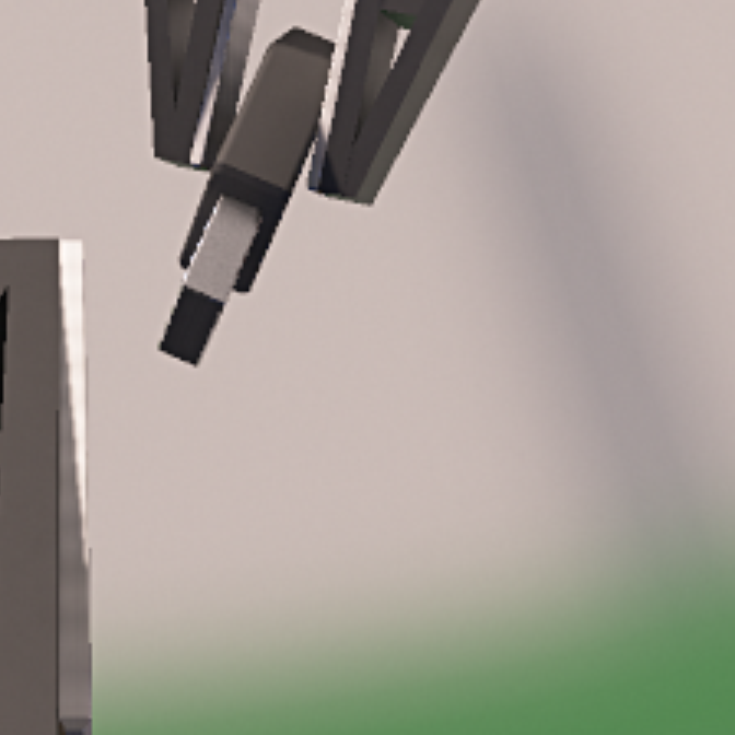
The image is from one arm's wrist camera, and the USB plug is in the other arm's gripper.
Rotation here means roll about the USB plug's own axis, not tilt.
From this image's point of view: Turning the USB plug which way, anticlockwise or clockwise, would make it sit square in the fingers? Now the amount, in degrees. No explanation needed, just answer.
19° anticlockwise

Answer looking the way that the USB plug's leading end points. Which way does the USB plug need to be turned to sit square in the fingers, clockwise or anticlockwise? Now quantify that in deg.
19° clockwise

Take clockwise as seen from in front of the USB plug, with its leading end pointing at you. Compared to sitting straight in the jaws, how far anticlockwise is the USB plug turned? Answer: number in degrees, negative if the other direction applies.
-19
